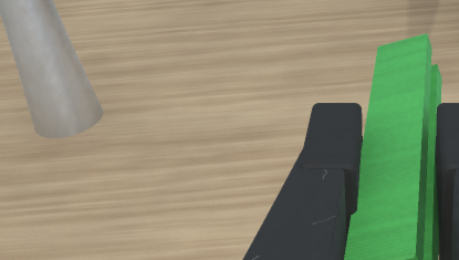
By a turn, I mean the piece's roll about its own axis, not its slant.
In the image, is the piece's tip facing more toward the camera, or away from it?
Away
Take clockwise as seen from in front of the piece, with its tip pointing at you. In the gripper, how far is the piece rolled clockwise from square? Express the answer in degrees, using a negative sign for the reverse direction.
17.9
